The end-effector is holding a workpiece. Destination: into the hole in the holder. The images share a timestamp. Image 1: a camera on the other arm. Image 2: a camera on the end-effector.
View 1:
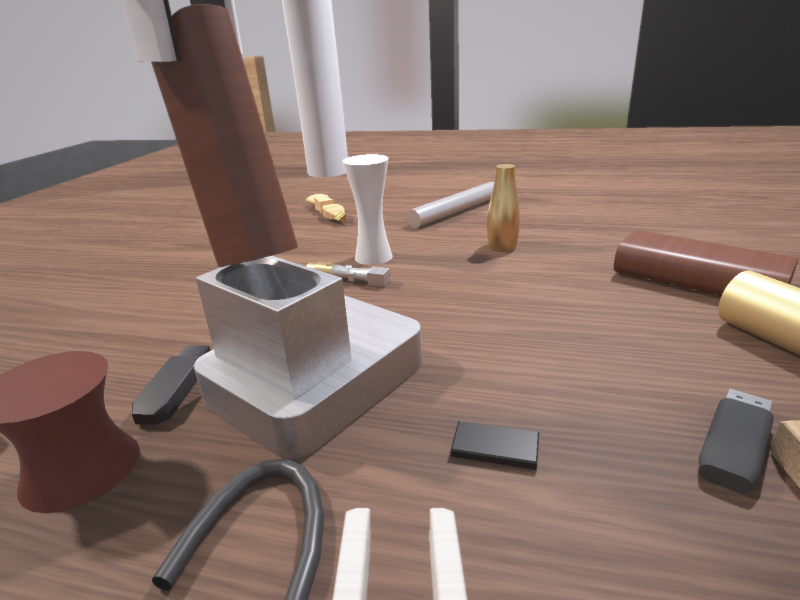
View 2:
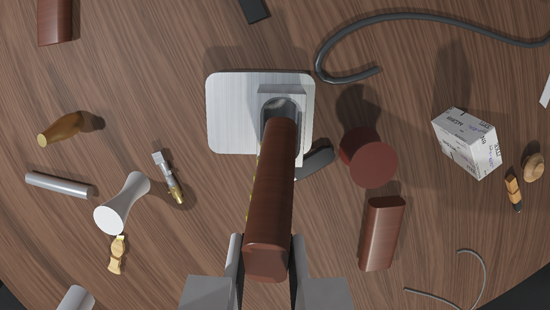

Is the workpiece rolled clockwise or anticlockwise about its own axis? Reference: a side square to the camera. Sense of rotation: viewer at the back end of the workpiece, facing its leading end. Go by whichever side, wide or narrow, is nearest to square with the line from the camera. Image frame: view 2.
Anticlockwise
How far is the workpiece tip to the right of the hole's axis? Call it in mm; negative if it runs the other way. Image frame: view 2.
-0.6
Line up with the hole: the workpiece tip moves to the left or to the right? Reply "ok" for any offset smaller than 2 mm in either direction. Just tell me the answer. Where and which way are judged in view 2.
ok
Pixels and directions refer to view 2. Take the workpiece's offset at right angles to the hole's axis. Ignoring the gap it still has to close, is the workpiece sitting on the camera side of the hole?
No
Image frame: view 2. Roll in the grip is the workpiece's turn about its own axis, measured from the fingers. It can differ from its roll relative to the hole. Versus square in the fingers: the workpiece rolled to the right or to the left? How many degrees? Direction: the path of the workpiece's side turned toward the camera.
Left, 1°
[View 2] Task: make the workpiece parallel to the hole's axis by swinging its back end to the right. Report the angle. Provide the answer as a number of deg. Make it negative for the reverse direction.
7
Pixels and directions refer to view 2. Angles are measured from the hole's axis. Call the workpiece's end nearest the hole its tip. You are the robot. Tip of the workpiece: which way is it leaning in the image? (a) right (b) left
a
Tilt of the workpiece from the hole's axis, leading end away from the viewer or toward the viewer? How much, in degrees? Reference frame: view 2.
Toward, 19°
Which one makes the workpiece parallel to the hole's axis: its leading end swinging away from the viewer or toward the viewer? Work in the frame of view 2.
Away
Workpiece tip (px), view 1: (257, 257)
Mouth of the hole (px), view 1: (267, 277)
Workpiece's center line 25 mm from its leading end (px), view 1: (237, 193)
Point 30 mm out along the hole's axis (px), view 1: (253, 200)
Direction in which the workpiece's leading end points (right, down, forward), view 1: [0.25, 0.95, 0.18]
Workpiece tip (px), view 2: (280, 141)
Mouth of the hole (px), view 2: (280, 131)
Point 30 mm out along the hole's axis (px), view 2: (282, 148)
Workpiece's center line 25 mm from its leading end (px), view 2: (277, 170)
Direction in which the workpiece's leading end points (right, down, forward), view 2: [0.09, -0.66, 0.74]
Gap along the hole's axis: 7.0 mm
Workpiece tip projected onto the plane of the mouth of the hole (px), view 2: (280, 138)
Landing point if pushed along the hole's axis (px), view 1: (260, 274)
